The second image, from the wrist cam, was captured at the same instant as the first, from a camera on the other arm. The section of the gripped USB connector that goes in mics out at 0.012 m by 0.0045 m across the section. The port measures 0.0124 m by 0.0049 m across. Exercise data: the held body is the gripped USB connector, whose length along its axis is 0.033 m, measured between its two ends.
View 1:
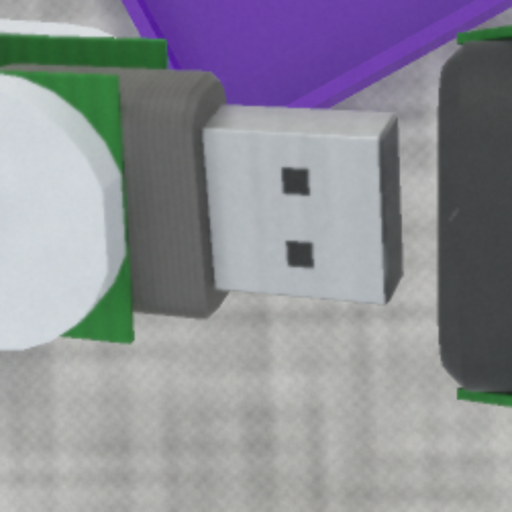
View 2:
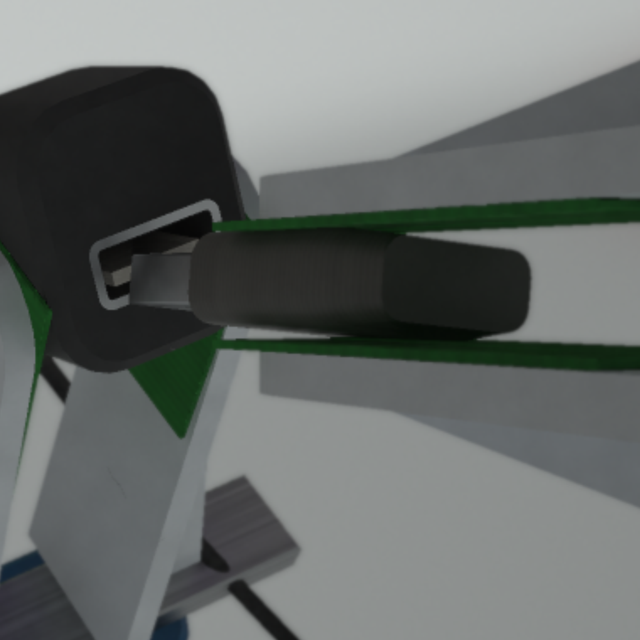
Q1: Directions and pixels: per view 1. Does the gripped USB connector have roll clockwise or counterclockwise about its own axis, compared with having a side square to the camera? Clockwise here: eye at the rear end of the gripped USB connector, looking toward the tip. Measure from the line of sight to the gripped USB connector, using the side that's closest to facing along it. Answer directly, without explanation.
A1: Clockwise
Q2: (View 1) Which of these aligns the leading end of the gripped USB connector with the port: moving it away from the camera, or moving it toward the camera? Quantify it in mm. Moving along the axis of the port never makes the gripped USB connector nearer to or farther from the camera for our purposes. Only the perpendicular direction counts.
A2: Away, 2.6 mm
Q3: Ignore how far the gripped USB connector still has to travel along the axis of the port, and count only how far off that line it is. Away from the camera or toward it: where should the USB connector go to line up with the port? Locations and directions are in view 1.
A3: Away from it
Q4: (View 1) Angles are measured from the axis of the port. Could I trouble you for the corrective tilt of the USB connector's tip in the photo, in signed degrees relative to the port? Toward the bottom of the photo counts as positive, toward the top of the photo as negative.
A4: -4°
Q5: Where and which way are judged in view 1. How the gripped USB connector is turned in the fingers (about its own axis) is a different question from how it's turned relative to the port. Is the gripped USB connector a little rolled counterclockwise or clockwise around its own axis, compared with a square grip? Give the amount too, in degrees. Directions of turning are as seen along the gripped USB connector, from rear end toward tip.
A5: Clockwise, 6°
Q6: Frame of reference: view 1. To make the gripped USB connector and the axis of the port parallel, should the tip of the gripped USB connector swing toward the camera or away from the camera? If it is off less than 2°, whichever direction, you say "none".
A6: Away
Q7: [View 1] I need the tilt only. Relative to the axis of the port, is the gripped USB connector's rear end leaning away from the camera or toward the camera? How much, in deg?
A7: Away, 7°
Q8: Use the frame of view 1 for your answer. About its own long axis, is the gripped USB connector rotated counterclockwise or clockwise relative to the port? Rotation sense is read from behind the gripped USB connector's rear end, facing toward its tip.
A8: Clockwise
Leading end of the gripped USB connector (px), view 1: x=393, y=209
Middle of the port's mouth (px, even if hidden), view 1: x=448, y=209
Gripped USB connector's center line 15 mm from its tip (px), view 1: x=174, y=194
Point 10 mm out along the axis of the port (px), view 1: x=295, y=209
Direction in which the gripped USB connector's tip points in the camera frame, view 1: [0.89, 0.07, -0.45]
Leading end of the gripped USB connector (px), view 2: x=185, y=285
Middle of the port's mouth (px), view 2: x=159, y=254
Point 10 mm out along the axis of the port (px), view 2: x=222, y=267
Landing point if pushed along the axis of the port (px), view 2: x=165, y=280
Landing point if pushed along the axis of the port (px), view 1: x=445, y=209
